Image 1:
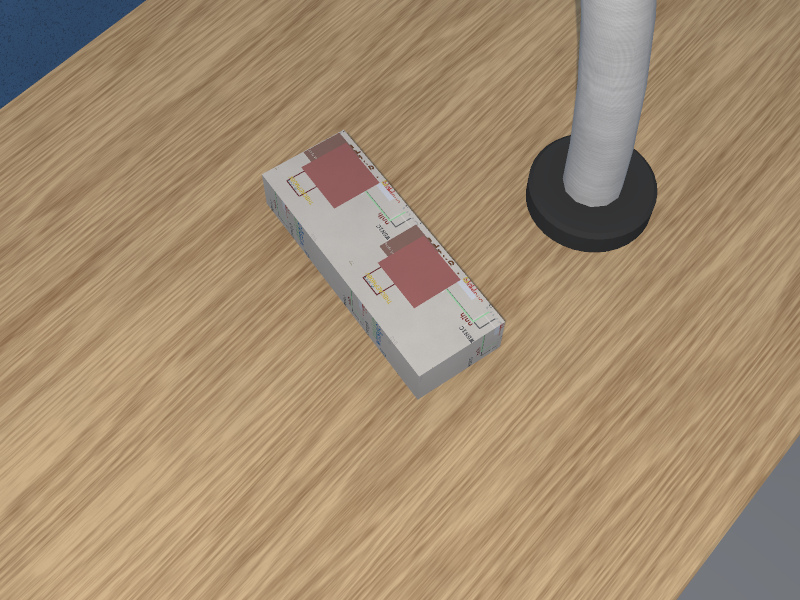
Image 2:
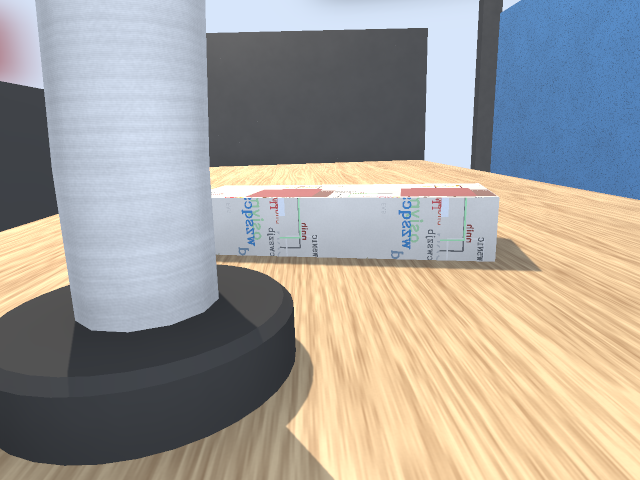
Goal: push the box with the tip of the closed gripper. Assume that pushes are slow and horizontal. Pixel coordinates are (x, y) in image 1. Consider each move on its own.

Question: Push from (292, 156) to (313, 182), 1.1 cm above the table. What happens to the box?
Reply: It slides along with almost no turn.

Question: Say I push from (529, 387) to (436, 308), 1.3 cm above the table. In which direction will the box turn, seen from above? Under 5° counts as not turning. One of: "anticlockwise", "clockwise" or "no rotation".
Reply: no rotation

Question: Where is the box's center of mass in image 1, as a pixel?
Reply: (379, 259)

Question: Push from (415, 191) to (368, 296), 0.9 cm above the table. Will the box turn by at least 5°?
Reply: No

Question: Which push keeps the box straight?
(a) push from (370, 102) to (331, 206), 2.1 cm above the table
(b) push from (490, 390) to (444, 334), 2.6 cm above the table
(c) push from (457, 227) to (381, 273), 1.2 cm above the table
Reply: (b)

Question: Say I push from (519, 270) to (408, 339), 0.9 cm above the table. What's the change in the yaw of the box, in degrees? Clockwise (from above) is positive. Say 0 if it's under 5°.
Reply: 27

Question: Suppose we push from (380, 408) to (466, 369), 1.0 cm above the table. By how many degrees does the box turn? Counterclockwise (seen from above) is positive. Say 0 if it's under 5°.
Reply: 18

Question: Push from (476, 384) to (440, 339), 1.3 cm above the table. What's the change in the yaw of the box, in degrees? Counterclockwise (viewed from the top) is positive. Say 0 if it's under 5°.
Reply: 0

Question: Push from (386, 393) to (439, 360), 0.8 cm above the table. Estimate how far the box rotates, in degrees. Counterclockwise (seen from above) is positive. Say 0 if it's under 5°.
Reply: 14

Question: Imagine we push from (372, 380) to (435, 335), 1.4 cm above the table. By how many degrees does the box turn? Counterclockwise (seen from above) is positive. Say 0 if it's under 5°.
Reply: 17

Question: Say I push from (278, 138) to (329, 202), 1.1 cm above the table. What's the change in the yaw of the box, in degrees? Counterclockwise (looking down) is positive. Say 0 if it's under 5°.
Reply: 0
